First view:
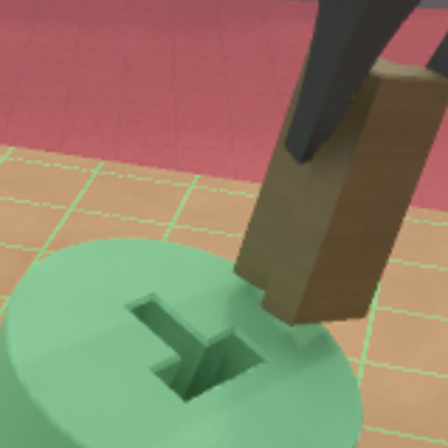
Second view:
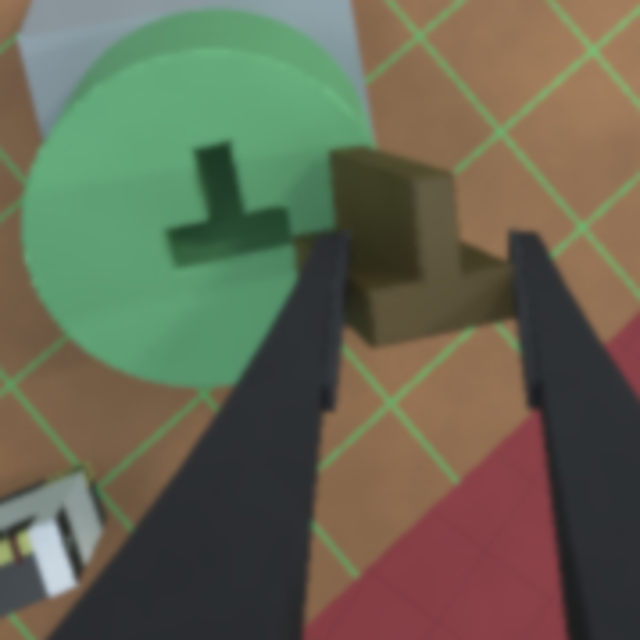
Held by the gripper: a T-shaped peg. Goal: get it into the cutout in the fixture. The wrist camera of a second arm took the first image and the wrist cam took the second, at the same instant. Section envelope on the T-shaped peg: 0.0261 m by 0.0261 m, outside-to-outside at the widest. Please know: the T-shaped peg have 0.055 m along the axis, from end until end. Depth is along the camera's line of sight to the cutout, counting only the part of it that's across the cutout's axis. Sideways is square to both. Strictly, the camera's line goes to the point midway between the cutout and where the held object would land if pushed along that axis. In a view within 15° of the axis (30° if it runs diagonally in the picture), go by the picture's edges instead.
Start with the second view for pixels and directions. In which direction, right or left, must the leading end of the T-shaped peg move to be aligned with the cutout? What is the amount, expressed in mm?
Left, 27 mm
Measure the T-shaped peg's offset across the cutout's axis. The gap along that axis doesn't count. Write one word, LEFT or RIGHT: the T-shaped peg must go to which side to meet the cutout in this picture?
LEFT
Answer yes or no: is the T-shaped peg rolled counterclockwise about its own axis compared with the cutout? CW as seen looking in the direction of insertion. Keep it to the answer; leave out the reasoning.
No
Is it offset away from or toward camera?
Away
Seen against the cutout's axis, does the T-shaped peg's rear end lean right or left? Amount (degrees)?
Right, 12°
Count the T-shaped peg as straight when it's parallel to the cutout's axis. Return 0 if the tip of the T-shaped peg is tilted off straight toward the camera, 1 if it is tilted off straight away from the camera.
1
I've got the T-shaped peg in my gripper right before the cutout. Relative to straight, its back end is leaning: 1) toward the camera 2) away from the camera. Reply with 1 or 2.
1
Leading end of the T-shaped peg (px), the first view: (284, 297)
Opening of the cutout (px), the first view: (184, 338)
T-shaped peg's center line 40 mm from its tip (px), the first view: (346, 125)
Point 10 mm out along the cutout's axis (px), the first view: (199, 304)
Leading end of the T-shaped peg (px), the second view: (349, 207)
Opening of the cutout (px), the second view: (223, 204)
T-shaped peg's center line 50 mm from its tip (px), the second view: (430, 249)
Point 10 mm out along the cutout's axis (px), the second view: (221, 223)
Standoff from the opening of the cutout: 5 mm
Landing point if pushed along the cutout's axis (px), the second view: (347, 198)
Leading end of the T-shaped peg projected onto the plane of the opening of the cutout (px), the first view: (276, 313)
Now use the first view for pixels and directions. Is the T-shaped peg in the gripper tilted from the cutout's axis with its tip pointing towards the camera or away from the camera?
Towards
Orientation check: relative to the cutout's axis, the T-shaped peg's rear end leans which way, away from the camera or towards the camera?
Away
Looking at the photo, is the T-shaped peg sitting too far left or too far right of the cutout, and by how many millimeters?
Too far right, 16 mm
